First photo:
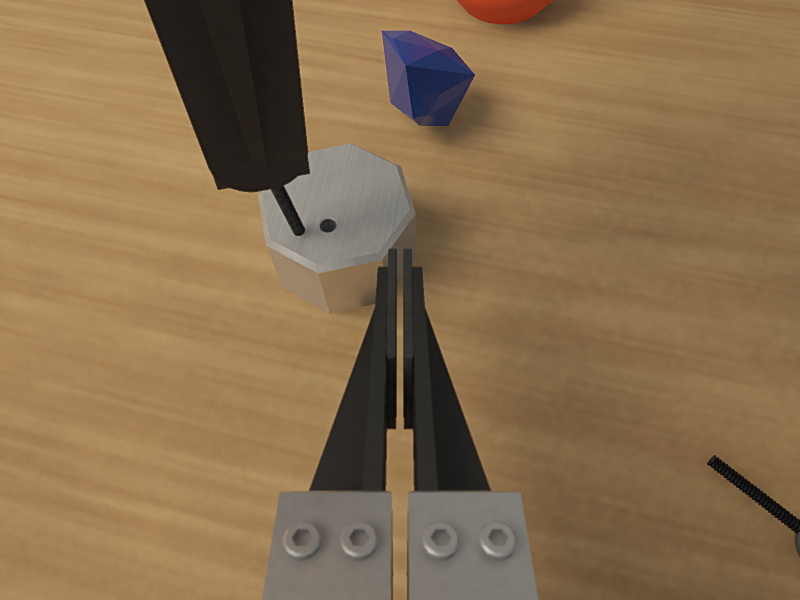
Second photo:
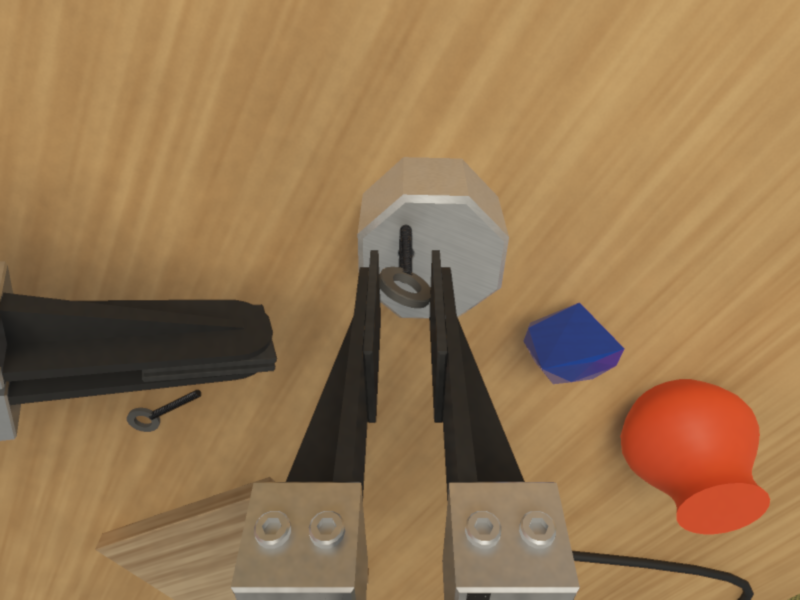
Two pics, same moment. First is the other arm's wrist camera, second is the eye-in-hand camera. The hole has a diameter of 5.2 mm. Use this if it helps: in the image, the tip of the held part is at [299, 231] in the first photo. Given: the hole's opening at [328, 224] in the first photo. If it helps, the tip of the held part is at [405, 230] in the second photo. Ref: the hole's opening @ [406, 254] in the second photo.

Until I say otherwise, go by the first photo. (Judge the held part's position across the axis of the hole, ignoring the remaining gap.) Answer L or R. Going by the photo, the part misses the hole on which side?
L
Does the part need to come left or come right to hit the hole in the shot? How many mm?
Right, 9.1 mm
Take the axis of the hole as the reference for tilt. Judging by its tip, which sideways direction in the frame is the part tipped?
Right
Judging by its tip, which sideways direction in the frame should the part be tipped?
Left
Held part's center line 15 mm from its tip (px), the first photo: [285, 203]
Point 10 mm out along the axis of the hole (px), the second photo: [406, 271]
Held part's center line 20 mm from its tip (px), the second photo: [405, 259]
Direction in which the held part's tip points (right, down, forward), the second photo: [0.00, -0.52, 0.85]
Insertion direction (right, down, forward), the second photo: [0.00, -0.61, 0.80]
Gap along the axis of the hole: 0.3 mm
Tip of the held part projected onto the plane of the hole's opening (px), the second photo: [405, 229]
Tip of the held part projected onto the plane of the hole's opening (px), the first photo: [299, 231]
